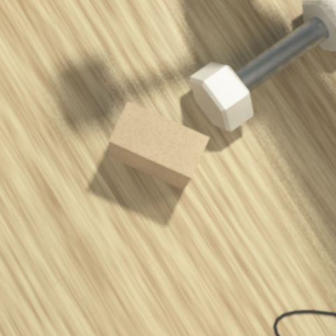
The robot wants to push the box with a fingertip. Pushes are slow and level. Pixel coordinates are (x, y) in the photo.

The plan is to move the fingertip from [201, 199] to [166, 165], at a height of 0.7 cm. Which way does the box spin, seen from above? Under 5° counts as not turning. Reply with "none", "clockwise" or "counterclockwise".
none
